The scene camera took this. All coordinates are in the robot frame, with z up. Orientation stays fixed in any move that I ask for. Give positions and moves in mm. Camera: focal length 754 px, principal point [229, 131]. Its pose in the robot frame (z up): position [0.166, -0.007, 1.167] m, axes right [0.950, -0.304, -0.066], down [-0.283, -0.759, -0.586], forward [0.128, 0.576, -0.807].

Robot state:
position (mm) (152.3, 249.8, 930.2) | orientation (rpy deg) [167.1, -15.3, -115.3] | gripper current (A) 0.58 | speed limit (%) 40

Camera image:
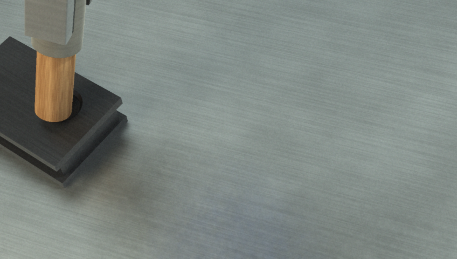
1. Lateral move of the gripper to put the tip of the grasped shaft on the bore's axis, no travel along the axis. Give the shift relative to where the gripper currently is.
(3.8, 4.6, 0.0)
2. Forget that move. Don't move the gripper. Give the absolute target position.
(152.3, 249.8, 930.2)
